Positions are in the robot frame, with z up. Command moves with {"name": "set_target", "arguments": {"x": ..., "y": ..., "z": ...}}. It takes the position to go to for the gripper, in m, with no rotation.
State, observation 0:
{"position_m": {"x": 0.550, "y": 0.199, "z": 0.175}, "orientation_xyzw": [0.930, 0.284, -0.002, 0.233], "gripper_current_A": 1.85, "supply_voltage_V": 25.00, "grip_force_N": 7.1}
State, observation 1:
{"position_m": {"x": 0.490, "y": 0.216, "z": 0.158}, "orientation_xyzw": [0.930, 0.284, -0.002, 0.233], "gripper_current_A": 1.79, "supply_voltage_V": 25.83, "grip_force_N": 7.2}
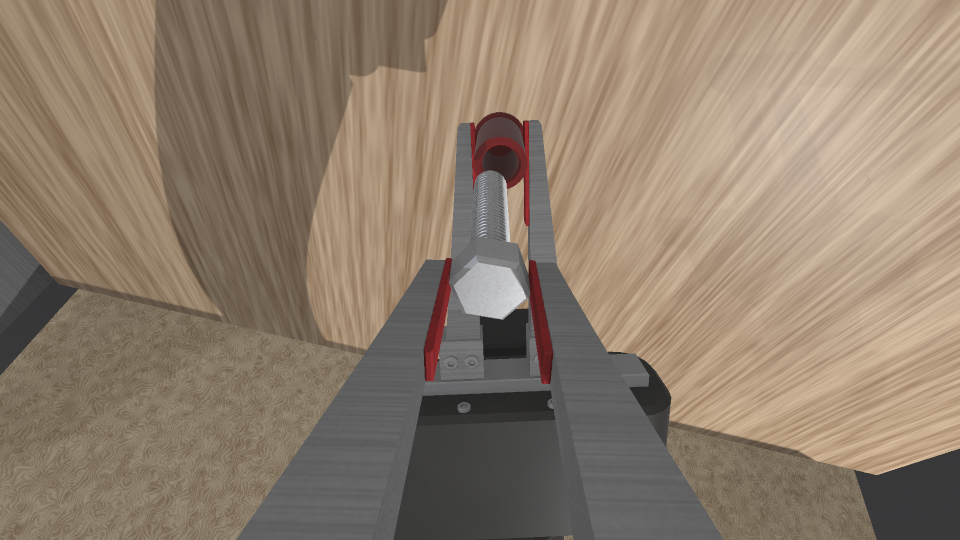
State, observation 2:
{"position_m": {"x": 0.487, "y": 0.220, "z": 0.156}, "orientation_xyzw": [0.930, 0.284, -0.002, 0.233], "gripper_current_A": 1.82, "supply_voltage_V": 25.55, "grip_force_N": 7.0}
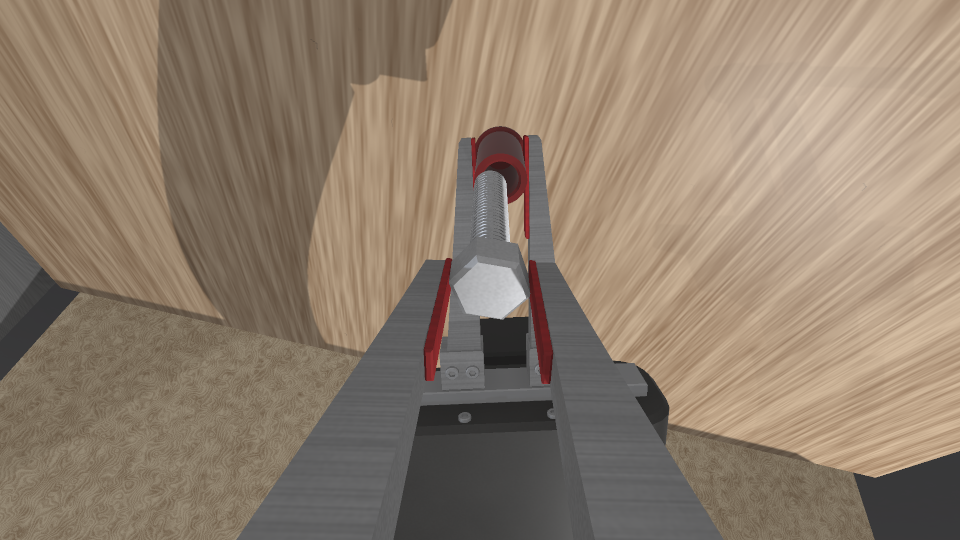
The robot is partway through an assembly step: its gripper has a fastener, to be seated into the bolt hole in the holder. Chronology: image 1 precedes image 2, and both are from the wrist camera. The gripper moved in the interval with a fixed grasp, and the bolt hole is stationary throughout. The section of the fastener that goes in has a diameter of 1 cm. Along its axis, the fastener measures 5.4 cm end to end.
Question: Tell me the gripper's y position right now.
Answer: 0.220
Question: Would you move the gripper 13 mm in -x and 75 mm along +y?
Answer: {"name": "set_target", "arguments": {"x": 0.474, "y": 0.295, "z": 0.156}}
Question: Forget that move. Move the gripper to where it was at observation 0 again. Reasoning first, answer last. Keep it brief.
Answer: Now at {"x": 0.487, "y": 0.220, "z": 0.156}
Move by {"x": 0.063, "y": -0.021, "z": 0.019}
x: 0.487 + 0.063 = 0.550
y: 0.220 - 0.021 = 0.199
z: 0.156 + 0.019 = 0.175
Final answer: {"name": "set_target", "arguments": {"x": 0.550, "y": 0.199, "z": 0.175}}
